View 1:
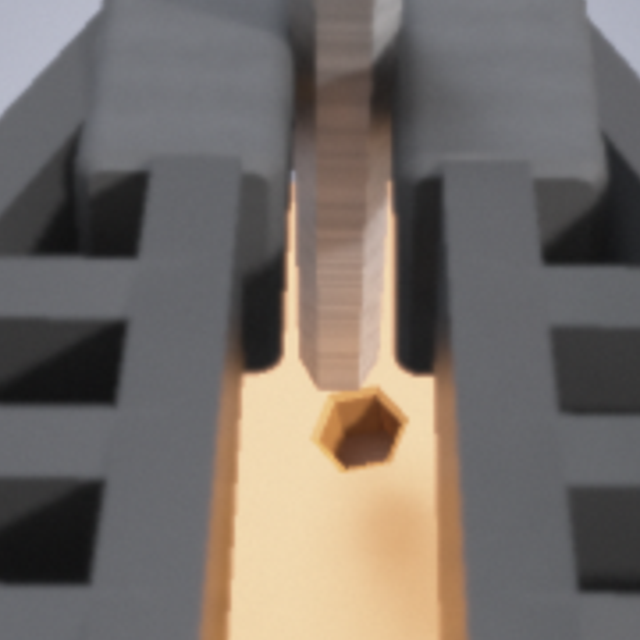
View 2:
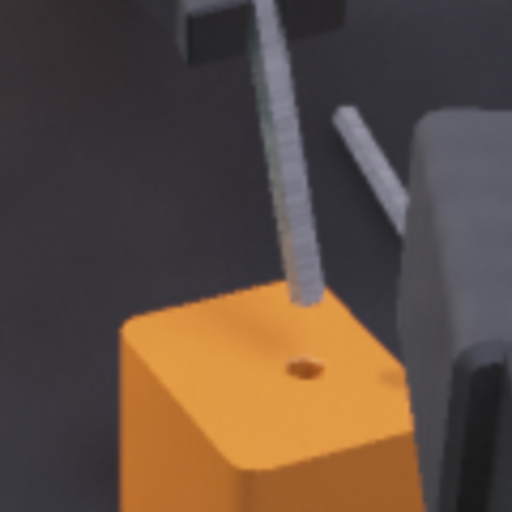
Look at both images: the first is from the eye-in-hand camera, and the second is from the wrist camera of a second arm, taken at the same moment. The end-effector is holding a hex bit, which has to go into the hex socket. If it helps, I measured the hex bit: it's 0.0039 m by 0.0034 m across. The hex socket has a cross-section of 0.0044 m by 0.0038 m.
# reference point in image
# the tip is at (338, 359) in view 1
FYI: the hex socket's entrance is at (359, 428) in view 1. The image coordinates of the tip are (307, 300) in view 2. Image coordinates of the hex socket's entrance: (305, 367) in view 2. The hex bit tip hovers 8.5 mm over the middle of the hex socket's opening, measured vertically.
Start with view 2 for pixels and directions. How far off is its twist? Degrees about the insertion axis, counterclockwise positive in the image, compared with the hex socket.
-10
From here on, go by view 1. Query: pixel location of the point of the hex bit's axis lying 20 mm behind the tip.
(341, 214)
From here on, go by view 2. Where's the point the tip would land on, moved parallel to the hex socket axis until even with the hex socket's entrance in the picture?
(304, 366)
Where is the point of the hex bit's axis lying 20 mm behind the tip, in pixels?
(280, 130)
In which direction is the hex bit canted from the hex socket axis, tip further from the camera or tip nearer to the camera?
Nearer
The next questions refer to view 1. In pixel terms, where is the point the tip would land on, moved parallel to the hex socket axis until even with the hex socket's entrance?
(360, 431)
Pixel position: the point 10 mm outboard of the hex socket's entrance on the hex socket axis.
(333, 342)
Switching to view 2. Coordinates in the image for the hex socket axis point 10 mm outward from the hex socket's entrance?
(309, 289)
